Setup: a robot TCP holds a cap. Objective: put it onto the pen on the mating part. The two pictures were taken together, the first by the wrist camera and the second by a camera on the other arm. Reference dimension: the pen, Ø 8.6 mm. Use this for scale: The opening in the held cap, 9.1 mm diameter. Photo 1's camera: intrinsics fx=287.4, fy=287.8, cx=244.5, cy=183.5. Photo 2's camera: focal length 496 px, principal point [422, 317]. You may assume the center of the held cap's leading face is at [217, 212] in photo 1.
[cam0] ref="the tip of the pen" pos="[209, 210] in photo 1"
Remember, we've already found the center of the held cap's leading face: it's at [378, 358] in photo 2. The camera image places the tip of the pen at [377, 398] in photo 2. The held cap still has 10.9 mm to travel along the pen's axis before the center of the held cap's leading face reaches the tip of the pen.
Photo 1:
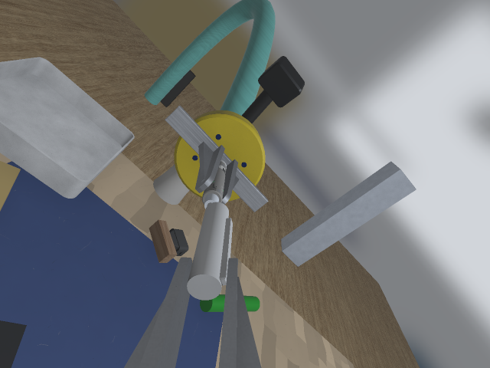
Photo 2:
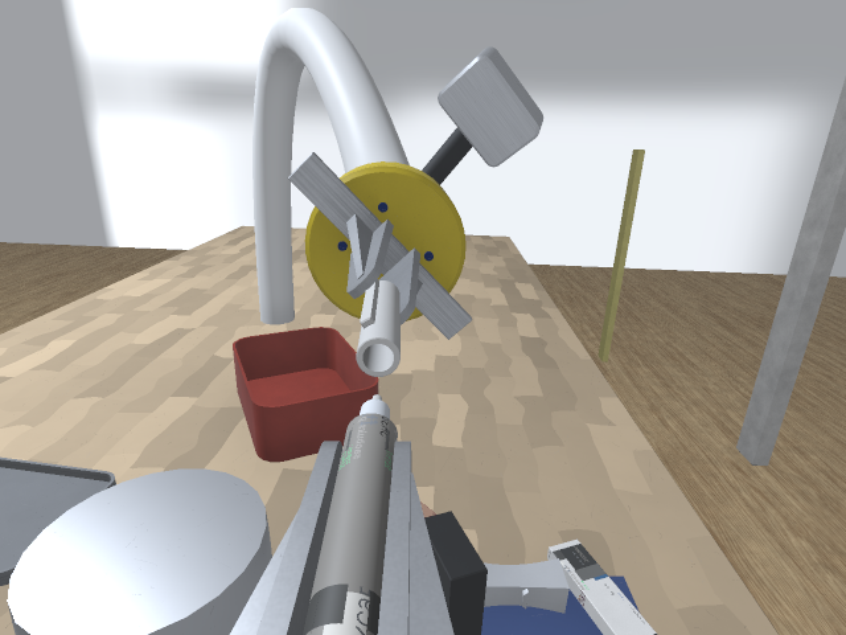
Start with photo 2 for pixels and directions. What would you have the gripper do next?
Tilt the cap's back end 4° towards the camera, pivoting on its leading end. Move the cap 1 mm right and 6 mm away from the camera. Then guide it straight on.
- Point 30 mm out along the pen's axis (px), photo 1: [204, 237]
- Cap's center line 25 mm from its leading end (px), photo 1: [212, 240]
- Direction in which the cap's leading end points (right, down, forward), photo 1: [0.00, -0.43, 0.90]
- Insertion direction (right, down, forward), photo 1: [-0.02, -0.36, 0.93]
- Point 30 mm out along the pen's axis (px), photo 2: [384, 345]
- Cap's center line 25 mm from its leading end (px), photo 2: [381, 324]
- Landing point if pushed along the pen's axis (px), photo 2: [375, 378]
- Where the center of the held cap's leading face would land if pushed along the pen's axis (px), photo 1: [218, 203]
